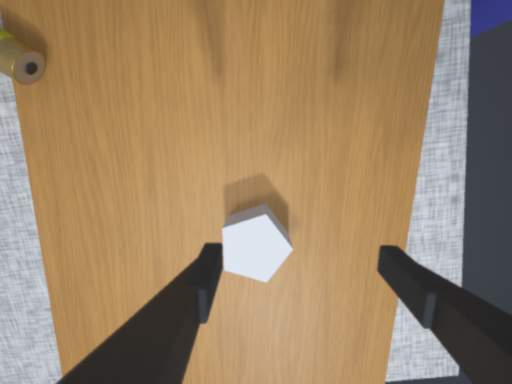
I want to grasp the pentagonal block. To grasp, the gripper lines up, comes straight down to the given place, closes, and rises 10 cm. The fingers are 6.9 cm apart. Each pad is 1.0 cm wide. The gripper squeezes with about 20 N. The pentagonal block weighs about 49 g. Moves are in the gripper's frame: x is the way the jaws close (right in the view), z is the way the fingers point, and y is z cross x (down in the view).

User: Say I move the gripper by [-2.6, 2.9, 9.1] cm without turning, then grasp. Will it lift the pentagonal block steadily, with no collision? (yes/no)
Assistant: yes

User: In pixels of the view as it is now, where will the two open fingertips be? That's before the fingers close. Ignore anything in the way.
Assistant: [208, 236] and [294, 238]

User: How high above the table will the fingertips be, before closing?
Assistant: 0.9 cm

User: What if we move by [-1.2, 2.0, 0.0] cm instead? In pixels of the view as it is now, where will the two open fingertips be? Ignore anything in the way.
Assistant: [197, 295] and [345, 298]

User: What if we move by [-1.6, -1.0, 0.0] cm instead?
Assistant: [187, 234] and [343, 236]

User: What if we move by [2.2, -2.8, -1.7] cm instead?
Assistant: [275, 206] and [469, 209]

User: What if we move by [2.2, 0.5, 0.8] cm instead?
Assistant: [272, 259] and [417, 262]
